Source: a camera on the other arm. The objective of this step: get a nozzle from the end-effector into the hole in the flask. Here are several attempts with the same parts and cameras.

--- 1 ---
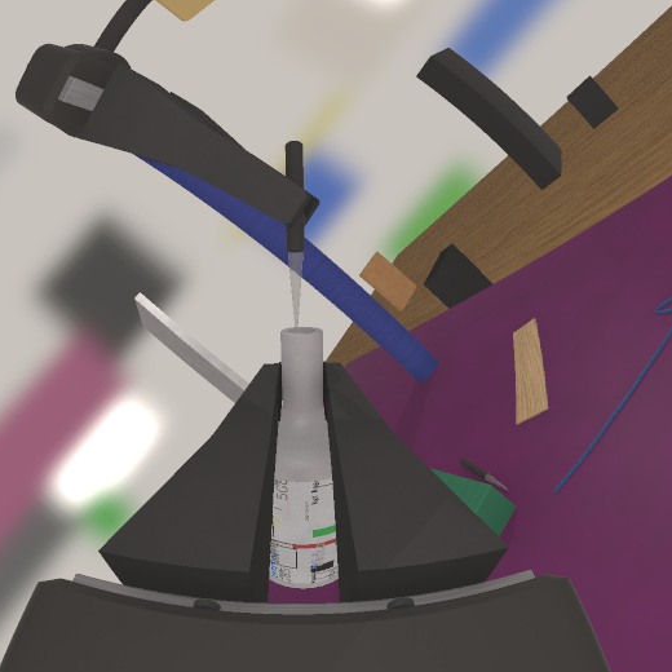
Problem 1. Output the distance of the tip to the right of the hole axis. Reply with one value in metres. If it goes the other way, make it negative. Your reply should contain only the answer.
-0.0021

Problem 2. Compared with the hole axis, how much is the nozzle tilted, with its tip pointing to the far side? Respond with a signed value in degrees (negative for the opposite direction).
+4.9
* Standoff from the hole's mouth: 0.0005 m

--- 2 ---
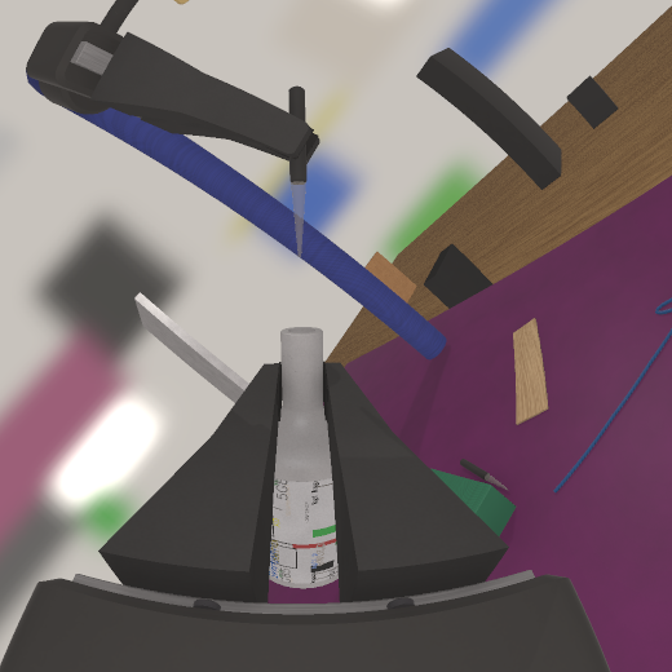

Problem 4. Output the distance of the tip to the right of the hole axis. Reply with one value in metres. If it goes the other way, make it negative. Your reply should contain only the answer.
-0.0003

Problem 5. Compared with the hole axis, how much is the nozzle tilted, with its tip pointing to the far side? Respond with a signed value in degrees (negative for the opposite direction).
-0.2
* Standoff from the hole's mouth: 0.0291 m

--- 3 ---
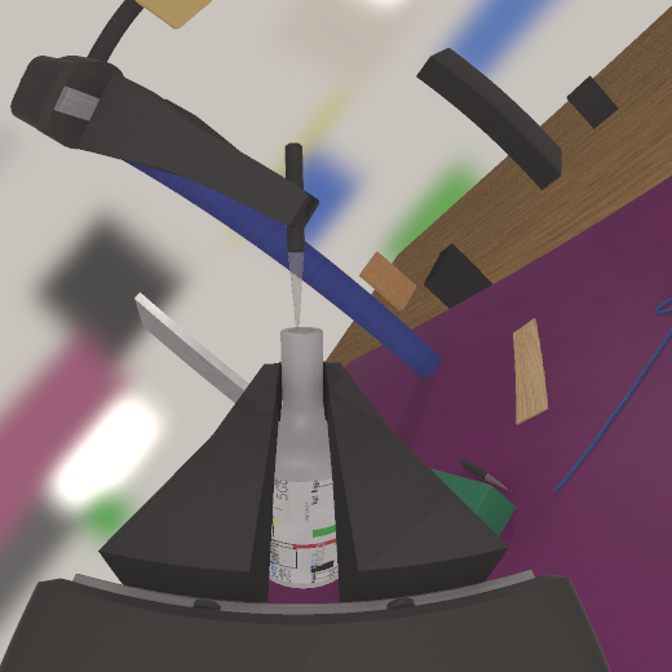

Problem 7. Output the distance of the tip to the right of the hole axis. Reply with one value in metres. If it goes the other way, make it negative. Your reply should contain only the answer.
-0.0017

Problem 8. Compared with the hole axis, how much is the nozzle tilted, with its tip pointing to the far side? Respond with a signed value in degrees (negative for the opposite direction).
-0.1
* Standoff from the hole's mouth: 0.0002 m

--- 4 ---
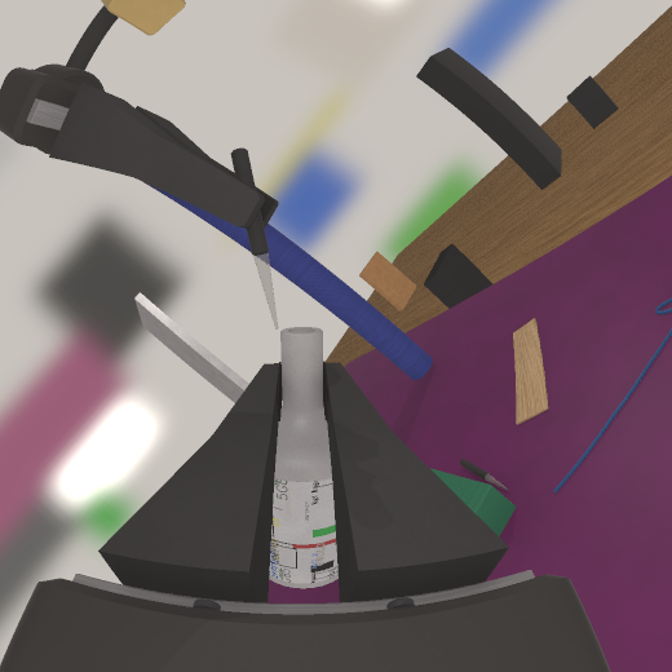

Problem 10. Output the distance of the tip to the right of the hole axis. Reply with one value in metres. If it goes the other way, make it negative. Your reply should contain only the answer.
-0.0100

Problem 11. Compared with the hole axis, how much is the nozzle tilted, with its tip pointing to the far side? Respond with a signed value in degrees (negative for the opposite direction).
+2.3
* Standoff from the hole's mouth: 0.0003 m

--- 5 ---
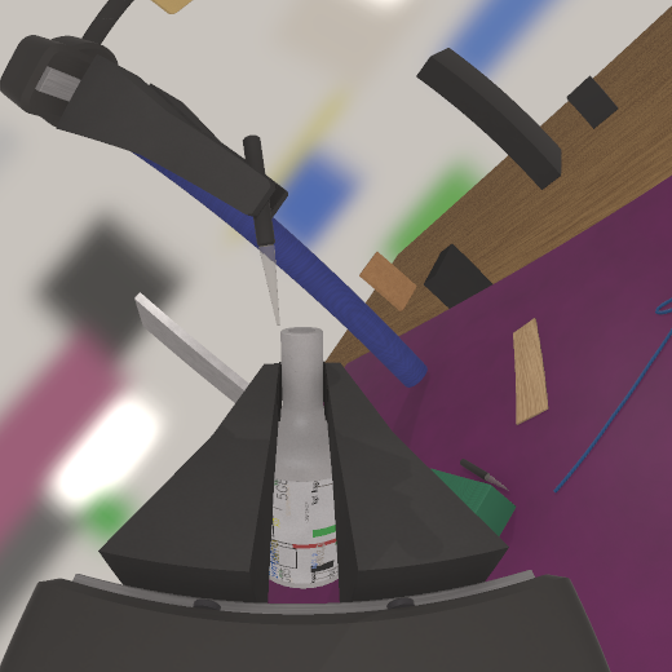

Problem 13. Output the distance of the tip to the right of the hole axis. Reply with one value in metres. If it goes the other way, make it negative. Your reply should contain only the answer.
-0.0090

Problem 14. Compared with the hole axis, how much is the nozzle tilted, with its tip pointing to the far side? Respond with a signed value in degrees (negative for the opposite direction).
-0.7
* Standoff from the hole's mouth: 0.0030 m

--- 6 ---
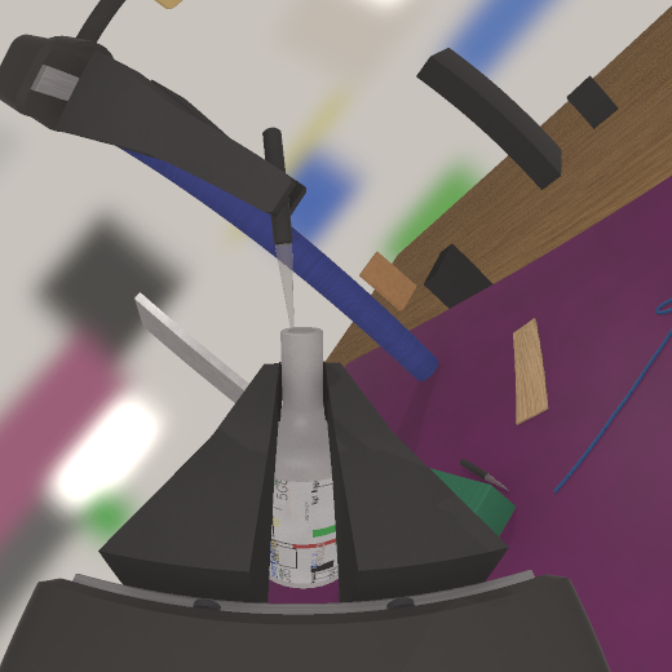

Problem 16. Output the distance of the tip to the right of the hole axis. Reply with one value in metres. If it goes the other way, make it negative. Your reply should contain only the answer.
-0.0035

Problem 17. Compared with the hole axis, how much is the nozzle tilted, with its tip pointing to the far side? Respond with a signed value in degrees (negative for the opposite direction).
-2.1
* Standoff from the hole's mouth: 0.0027 m

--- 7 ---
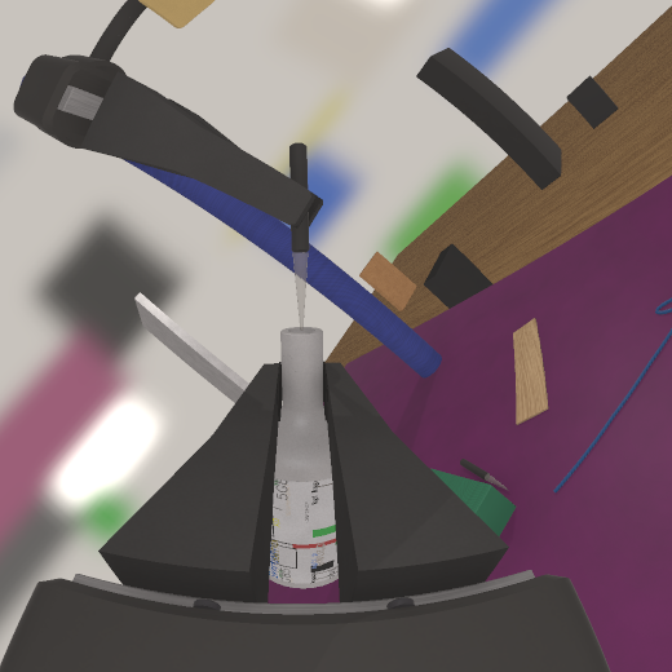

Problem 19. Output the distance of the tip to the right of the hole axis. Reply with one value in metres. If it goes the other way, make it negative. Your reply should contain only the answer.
0.0000

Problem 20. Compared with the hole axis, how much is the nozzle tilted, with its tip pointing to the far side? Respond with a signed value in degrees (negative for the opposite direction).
0.0
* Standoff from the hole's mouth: 0.0001 m

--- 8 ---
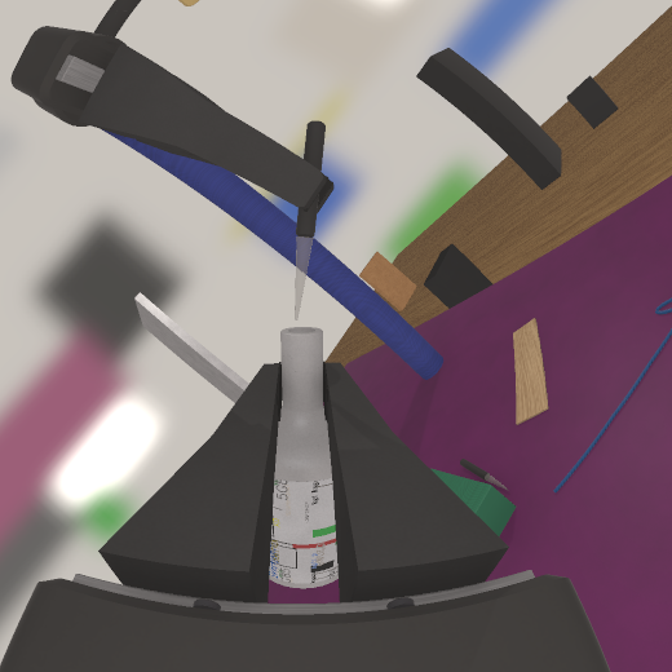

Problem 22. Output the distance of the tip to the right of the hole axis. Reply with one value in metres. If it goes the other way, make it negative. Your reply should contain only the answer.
-0.0020

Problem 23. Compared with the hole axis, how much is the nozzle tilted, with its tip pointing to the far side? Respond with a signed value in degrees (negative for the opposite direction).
+2.6
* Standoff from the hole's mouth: 0.0057 m
